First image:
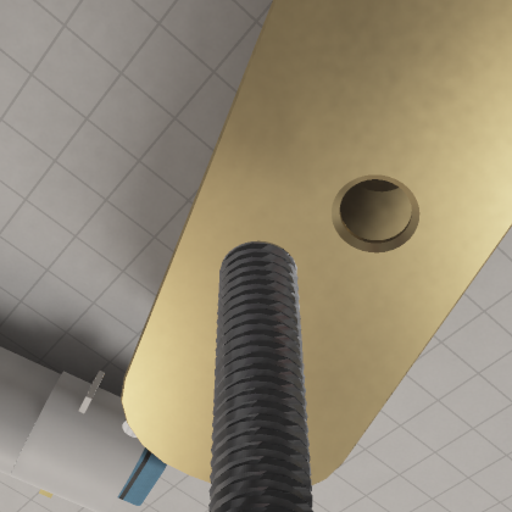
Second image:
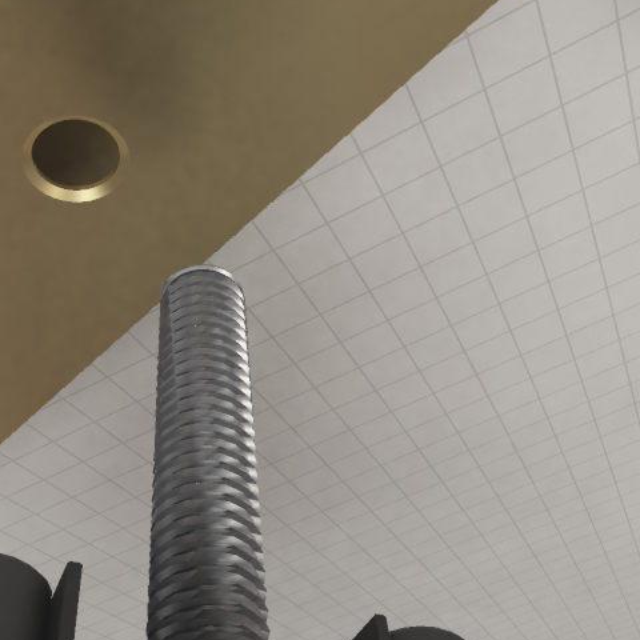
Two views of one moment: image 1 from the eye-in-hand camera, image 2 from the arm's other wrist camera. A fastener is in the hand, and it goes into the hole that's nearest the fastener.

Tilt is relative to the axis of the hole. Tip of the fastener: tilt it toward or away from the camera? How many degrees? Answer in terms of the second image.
Toward, 9°
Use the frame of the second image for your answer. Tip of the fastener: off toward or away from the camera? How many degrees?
Away, 9°
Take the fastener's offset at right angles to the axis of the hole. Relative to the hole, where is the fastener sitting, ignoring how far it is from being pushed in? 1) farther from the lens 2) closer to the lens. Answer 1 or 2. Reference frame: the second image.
1
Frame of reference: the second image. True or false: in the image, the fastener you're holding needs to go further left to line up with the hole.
True
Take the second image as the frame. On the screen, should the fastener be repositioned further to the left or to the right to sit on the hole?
It should be repositioned further to the left.
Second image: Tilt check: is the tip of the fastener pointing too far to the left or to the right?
right
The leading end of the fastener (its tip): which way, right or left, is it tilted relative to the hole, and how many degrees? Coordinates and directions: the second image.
Right, 7°
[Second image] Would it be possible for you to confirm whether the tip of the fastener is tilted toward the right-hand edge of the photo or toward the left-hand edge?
It is tilted toward the right-hand edge.
